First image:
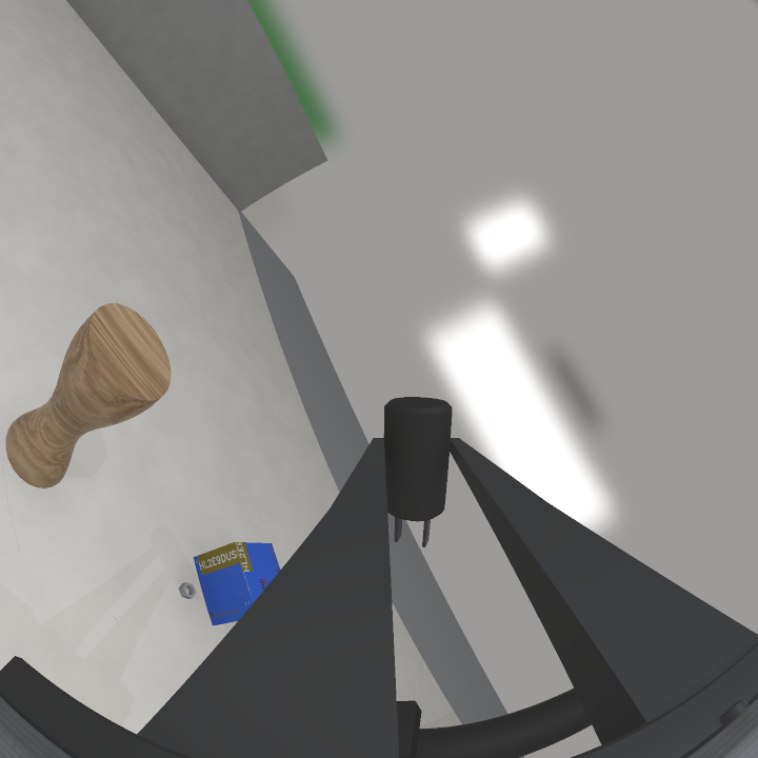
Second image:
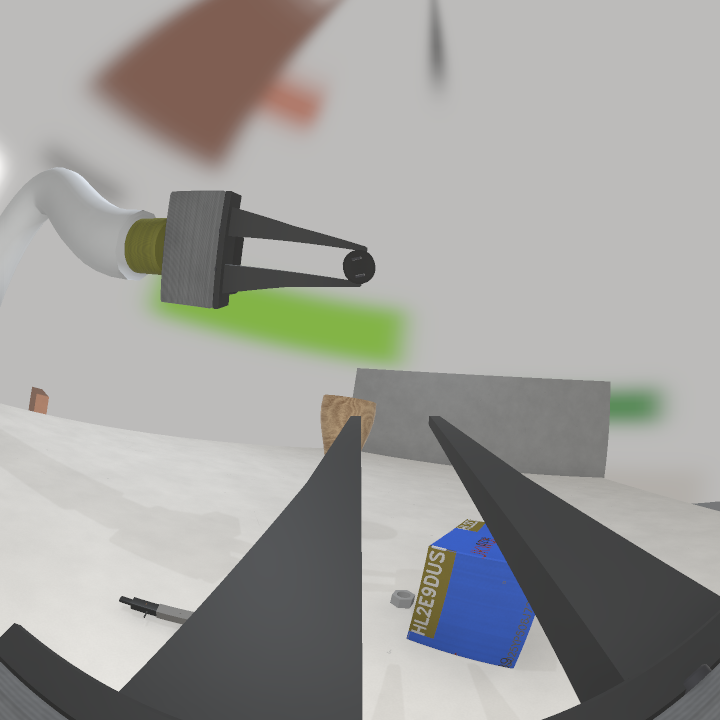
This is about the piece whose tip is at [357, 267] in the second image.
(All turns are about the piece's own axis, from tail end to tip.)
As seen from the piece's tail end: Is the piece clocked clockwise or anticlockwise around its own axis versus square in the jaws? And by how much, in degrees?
Clockwise, 21.0 degrees
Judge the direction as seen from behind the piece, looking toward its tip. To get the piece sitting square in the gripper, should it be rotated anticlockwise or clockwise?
Anticlockwise
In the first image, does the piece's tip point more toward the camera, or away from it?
Away
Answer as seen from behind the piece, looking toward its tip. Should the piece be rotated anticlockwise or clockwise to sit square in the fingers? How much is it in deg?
Anticlockwise, 21.0 degrees
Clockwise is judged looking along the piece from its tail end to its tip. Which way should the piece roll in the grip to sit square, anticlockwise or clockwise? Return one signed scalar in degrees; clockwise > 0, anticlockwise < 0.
-21.0
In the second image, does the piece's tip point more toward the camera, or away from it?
Toward
